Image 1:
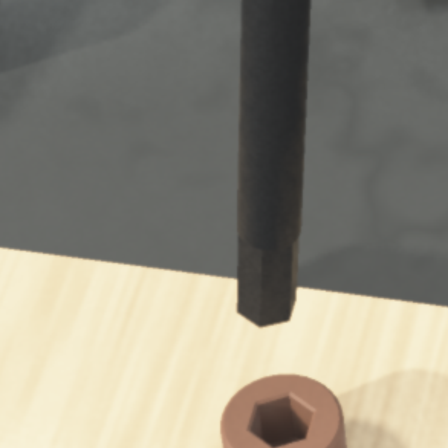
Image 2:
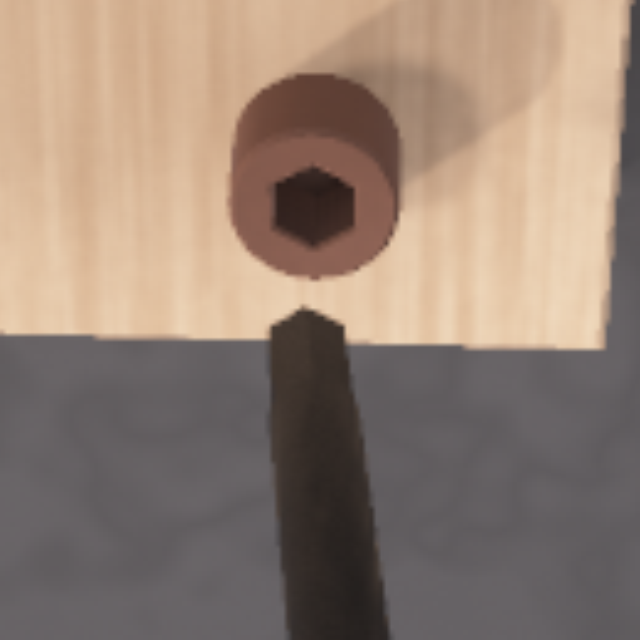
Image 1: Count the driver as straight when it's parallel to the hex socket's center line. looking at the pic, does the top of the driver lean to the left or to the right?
right

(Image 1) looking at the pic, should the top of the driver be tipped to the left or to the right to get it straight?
left

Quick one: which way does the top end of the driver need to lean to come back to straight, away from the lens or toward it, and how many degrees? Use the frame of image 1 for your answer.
Toward the lens, 4°

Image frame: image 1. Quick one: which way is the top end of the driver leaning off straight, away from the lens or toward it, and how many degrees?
Away from the lens, 4°

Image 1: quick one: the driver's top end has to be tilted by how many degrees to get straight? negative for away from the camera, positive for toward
+4°
